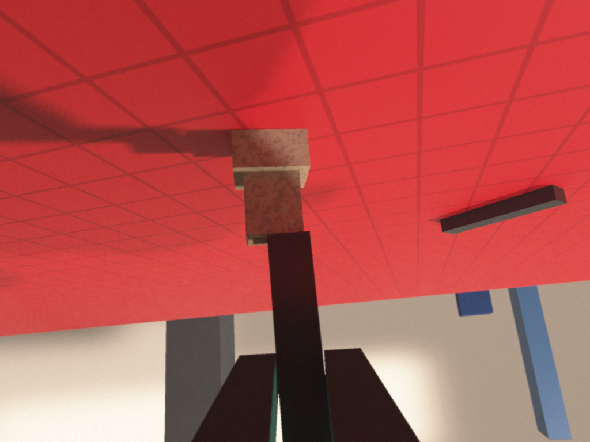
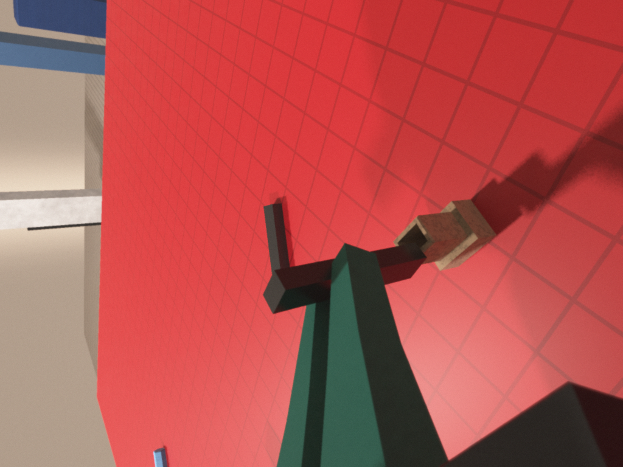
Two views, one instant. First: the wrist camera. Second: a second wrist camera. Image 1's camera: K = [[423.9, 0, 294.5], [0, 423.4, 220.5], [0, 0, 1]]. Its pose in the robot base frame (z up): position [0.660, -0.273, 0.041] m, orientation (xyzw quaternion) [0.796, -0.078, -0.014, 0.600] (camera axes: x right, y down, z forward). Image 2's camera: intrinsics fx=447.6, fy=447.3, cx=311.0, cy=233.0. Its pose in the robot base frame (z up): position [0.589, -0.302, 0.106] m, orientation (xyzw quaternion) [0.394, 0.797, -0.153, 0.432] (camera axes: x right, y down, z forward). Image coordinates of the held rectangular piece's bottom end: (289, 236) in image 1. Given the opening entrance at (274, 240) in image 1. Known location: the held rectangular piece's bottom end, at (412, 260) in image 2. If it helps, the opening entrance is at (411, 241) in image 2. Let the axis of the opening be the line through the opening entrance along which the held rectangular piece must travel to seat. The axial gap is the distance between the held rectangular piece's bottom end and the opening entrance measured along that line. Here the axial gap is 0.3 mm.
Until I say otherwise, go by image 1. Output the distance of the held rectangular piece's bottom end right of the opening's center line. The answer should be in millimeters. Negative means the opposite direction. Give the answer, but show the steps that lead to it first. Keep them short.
Leading end at (289, 236), opening at (274, 240)
Gap along the axis ≈ 0.3 mm
Pushed straight in, it lands at (288, 234)
Its miss has a component of 14.9 px right
Scale that way ≈ 5.14 px/mm
Offset = 14.9 / 5.14 = 2.9 mm
=> +2.9
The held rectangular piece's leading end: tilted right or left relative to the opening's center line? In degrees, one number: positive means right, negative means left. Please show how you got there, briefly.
Leading end at (289, 236)
30 mm back along its center line: (304, 406)
If it were straight, that would be at (300, 406)
The difference has a component of 3.6 px right
At about 5.88 px/mm, that's 3.6 / 5.88 = 0.6 mm
Its tail end leans asin(0.6 / 30) = 1° that way, so its leading end points left
=> -1
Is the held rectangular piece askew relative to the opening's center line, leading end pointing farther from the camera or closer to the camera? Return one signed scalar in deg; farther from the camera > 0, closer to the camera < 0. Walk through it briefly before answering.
Leading end at (289, 236)
30 mm back along its center line: (304, 406)
If it were straight, that would be at (300, 406)
The difference has a component of 0.4 px closer to the camera
At about 0.83 px/mm, that's 0.4 / 0.83 = 0.5 mm
Its tail end leans asin(0.5 / 30) = 1° that way, so its leading end points farther from the camera
=> +1
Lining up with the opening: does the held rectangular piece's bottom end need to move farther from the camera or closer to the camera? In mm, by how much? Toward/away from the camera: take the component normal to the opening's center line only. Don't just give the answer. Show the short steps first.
Image 1: leading end at (289, 236), opening at (274, 240)
Image 2: leading end at (412, 260), opening at (411, 241)
Let g be the gap along the axis, d the offset away from image 1's camera, and s the offset to the right in image 1
s ≈ 2.9 mm
In image 1 it looks -0.6 mm out along the axis: 0.97 g + 0.24 d = -0.6
In image 2 it looks 4.6 mm across the axis (down is positive): -0.84 d + 0.55 s = 4.6
Solving: g = 0.3 mm, d = -3.6 mm
=> 3.6 mm farther
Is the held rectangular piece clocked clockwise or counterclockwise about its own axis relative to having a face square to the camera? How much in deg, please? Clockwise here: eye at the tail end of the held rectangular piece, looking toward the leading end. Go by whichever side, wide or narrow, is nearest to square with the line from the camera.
2° counterclockwise
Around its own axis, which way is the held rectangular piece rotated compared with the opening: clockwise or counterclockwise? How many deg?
7° counterclockwise
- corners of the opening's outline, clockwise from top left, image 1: (253, 237), (296, 235), (294, 242), (253, 244)
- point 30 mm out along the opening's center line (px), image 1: (283, 402)
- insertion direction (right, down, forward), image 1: [-0.07, -0.96, 0.28]
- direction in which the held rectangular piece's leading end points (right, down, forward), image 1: [-0.09, -0.95, 0.29]
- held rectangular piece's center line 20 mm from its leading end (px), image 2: (351, 274)
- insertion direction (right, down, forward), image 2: [0.81, -0.10, 0.58]
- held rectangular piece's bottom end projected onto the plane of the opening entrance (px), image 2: (413, 260)
